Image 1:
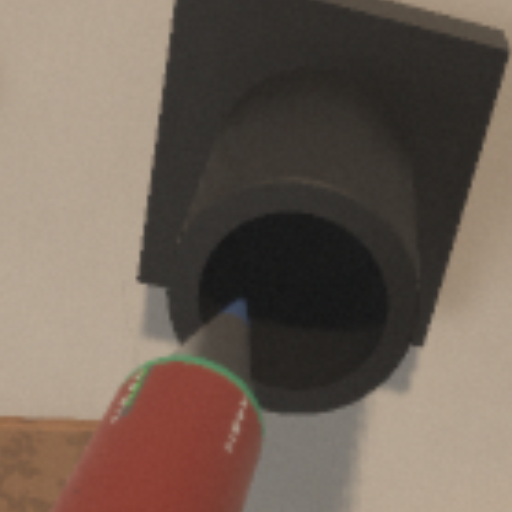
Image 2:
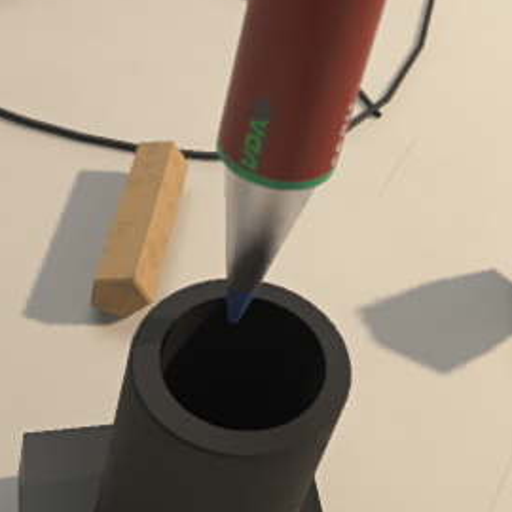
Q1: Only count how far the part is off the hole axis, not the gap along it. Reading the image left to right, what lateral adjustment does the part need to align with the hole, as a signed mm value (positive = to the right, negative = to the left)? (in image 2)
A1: +3.1 mm
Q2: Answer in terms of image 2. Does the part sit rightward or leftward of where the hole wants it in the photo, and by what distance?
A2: Leftward, 3.1 mm
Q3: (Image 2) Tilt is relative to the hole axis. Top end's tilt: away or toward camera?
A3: away
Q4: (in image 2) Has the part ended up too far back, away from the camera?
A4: Yes
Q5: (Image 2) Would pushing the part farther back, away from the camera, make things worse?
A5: Yes
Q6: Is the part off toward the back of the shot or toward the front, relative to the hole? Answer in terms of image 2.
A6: Toward the back
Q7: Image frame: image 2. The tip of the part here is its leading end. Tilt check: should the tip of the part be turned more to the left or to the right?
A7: left
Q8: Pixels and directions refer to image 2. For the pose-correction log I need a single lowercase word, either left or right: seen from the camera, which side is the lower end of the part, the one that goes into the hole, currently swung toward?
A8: right
